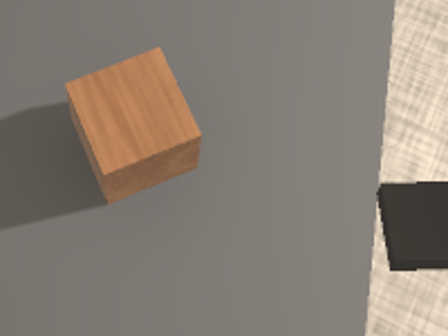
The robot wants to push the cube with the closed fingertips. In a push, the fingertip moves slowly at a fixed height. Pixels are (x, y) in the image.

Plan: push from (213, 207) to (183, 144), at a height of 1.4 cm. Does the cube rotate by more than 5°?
Yes
